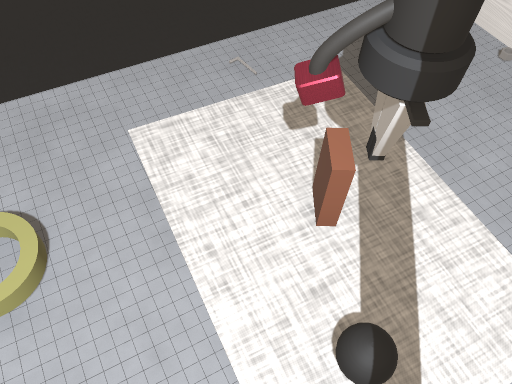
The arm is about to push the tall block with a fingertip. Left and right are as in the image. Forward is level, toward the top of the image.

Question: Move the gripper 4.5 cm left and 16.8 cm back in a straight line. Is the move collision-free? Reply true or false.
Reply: true
